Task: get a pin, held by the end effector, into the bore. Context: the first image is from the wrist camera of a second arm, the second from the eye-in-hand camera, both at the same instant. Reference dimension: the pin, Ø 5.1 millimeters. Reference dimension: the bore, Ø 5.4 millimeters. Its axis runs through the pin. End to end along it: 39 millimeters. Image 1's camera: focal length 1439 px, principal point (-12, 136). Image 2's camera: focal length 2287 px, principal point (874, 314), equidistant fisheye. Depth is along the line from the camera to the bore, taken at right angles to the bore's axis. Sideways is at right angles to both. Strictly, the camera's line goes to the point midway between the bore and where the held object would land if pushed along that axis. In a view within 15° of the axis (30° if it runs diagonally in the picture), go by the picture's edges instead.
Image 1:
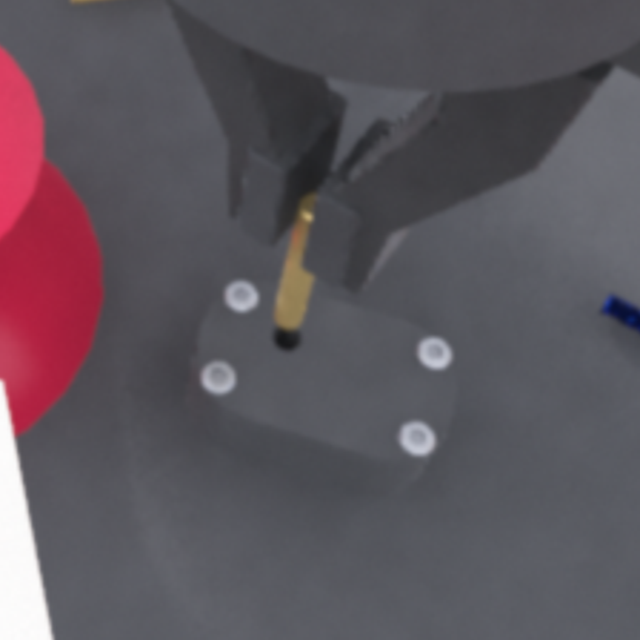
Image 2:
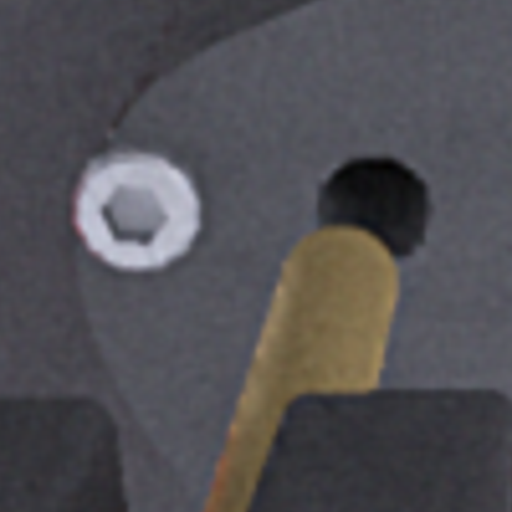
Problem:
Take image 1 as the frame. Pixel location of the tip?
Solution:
(288, 317)

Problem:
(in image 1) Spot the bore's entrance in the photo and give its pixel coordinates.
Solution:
(286, 337)

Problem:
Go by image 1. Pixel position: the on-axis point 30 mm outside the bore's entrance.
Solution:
(313, 261)

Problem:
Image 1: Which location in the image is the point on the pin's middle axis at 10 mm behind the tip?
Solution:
(294, 291)

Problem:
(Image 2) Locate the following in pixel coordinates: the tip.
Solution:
(341, 277)

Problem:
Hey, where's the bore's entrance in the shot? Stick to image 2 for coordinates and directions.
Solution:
(373, 210)

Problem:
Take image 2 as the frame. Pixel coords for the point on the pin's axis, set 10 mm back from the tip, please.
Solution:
(314, 375)

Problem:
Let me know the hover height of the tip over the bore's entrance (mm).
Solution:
7.5

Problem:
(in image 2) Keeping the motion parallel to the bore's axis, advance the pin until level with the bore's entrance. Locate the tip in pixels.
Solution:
(353, 214)

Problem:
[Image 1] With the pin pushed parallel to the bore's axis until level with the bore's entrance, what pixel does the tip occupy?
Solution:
(282, 334)

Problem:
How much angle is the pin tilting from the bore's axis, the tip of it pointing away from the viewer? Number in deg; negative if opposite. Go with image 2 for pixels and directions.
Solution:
-1

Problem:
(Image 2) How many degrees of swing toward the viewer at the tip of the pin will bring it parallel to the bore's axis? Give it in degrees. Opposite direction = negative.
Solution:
-1

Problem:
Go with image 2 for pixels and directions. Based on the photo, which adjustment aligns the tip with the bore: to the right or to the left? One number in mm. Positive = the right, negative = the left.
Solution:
0.9

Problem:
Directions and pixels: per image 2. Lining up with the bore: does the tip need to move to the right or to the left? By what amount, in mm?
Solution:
0.9 mm right

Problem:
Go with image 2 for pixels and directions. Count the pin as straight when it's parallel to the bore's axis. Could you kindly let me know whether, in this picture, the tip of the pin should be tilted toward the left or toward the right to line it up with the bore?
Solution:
The tip should be tilted toward the left.

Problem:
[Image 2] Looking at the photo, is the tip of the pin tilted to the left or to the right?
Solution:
To the right.

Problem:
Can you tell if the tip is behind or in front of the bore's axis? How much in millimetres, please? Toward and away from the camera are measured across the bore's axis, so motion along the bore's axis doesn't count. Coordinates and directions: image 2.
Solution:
0.4 mm behind
